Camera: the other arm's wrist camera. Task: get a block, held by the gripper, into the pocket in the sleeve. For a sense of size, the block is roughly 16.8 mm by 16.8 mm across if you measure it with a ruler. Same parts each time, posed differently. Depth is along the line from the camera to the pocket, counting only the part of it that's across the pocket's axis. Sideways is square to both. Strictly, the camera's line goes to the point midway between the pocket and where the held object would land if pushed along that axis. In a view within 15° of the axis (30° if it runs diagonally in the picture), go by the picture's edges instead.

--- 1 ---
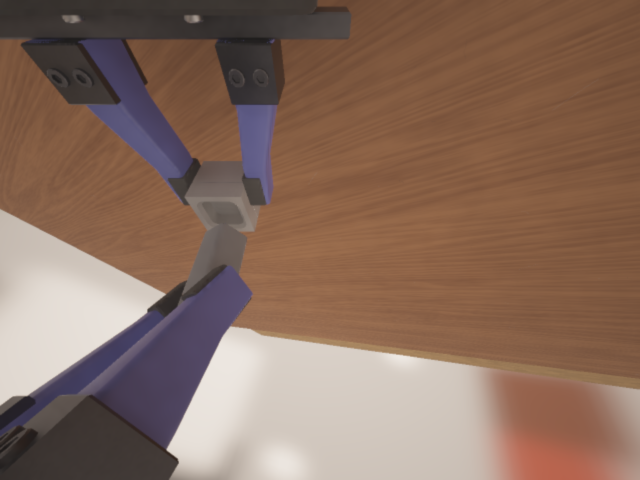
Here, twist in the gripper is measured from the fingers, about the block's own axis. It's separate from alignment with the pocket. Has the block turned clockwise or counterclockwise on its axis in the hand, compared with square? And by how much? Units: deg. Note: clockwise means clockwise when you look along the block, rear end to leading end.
0.0 degrees
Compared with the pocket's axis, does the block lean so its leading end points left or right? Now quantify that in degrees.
0.6 degrees left
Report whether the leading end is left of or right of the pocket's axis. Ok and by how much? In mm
5 mm right

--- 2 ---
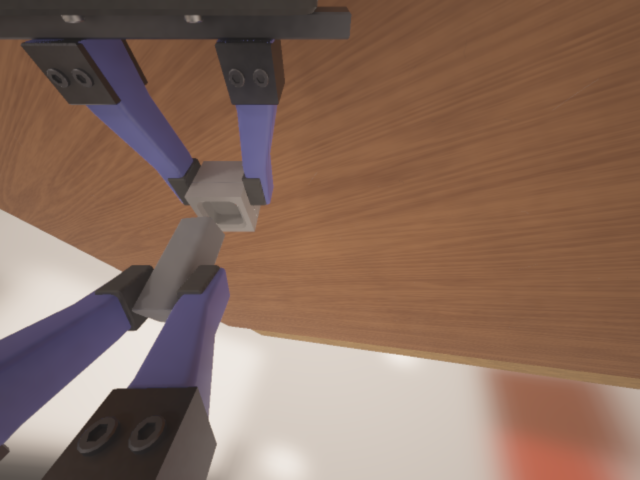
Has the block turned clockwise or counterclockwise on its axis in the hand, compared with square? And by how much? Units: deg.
11.0 degrees counterclockwise
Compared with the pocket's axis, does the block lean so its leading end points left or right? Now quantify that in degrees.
1.7 degrees right
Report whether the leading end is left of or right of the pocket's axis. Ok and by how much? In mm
6 mm left

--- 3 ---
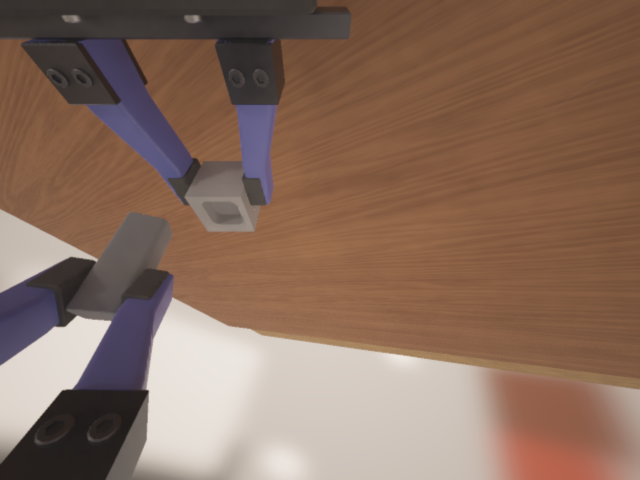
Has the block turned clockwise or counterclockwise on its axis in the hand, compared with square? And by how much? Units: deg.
0.0 degrees
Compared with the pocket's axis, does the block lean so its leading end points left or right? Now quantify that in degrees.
1.0 degrees left
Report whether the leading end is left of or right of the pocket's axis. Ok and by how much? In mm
27 mm left

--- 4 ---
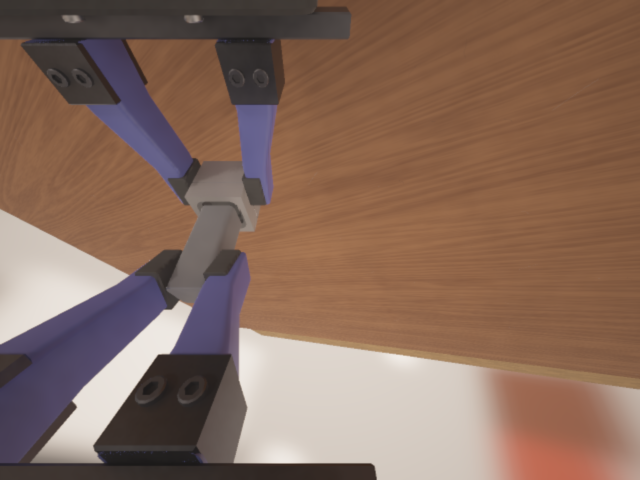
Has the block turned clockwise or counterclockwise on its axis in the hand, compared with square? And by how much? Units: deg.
0.0 degrees
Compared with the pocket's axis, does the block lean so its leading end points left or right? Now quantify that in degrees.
0.1 degrees right
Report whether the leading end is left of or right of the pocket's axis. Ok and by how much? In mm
0 mm

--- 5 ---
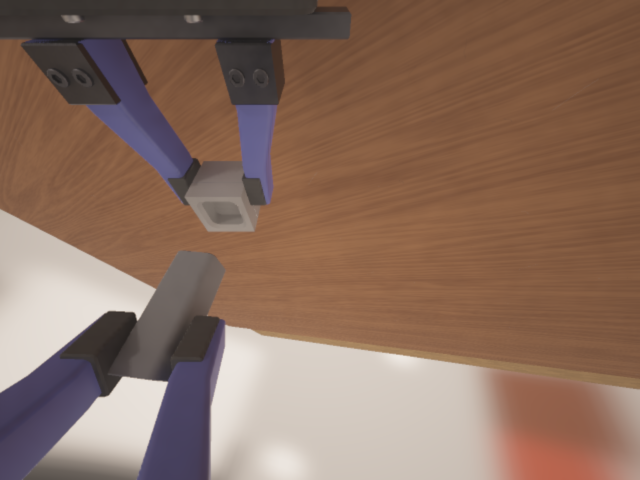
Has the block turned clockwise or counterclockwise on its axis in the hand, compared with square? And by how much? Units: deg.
12.4 degrees counterclockwise
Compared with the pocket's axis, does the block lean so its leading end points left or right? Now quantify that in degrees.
5.3 degrees right
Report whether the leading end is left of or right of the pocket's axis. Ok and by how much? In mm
1 mm left

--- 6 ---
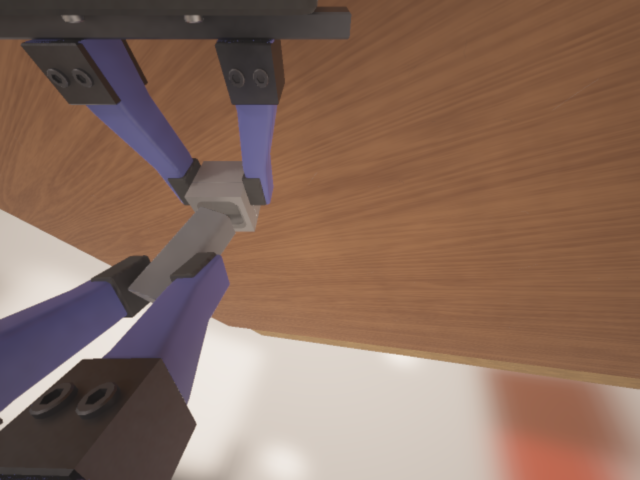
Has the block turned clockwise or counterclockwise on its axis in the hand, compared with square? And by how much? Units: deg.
10.3 degrees clockwise
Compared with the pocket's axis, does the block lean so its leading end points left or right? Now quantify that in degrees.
14.8 degrees right
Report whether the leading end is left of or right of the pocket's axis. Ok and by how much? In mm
1 mm left

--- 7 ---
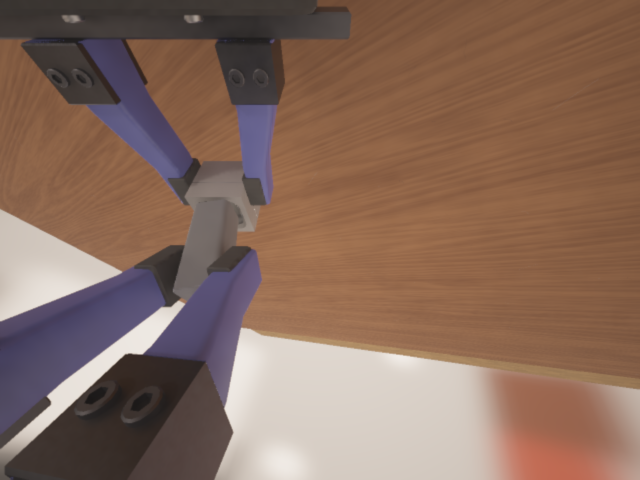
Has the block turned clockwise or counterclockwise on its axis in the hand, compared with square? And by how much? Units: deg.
3.5 degrees clockwise
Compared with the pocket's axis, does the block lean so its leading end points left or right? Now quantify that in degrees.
7.1 degrees left
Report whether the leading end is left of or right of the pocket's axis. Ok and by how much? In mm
3 mm left

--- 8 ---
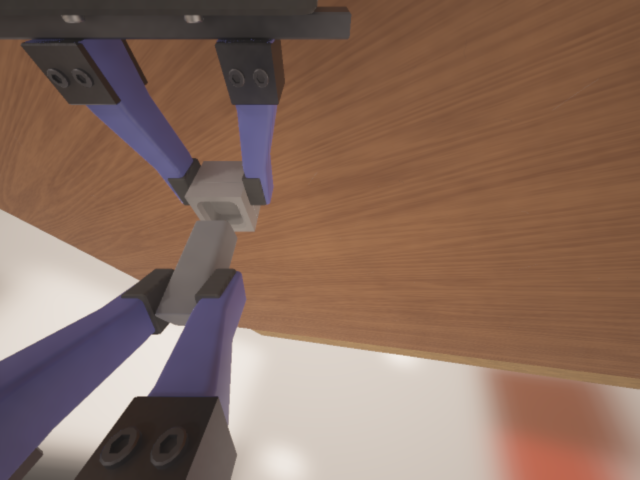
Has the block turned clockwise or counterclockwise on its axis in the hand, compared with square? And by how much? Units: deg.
0.0 degrees
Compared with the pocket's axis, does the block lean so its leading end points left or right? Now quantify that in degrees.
0.0 degrees
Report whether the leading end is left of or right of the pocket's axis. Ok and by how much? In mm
0 mm
